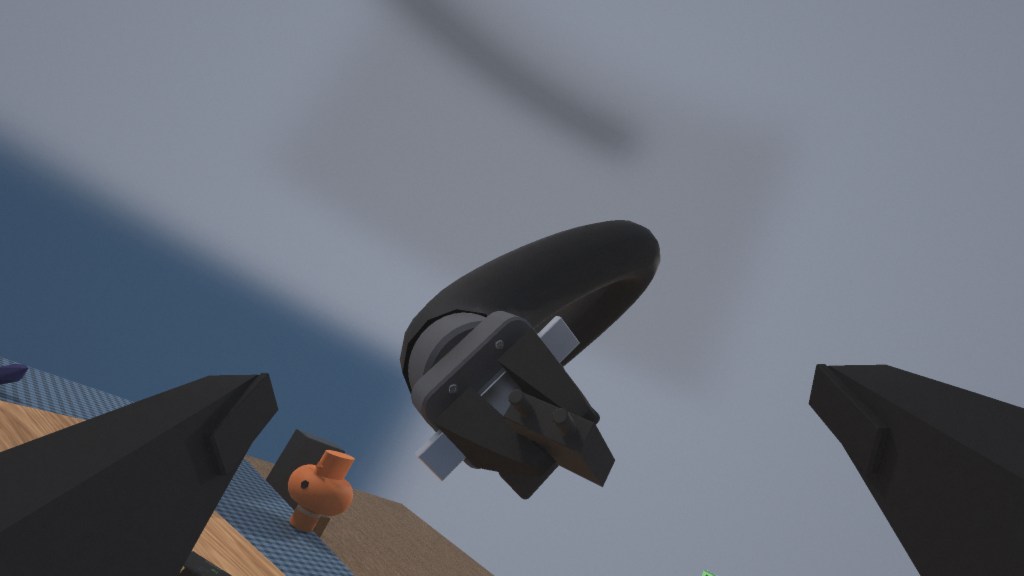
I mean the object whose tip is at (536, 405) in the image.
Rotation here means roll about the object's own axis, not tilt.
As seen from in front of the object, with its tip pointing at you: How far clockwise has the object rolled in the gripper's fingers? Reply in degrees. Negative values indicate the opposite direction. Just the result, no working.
-15.9
